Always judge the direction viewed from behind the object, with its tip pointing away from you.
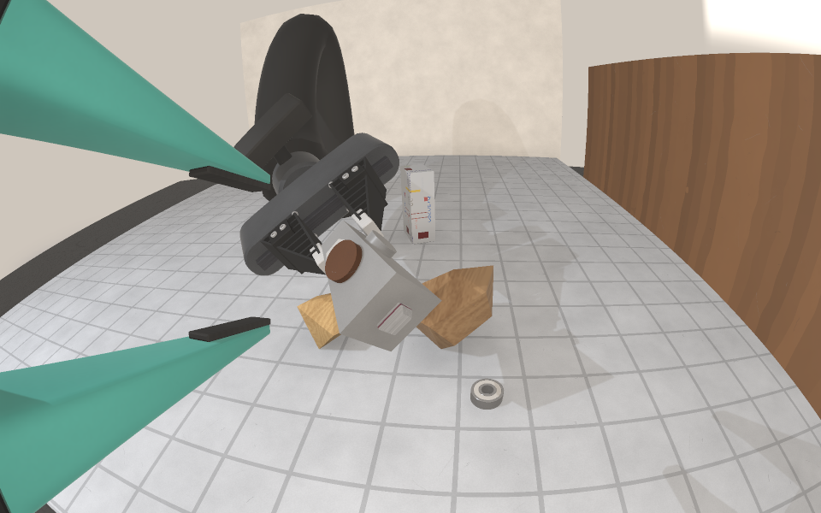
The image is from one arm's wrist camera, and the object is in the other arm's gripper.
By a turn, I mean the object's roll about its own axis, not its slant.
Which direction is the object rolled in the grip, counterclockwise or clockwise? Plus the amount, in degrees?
14.4 degrees clockwise
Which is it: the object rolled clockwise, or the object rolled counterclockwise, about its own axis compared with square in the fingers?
clockwise
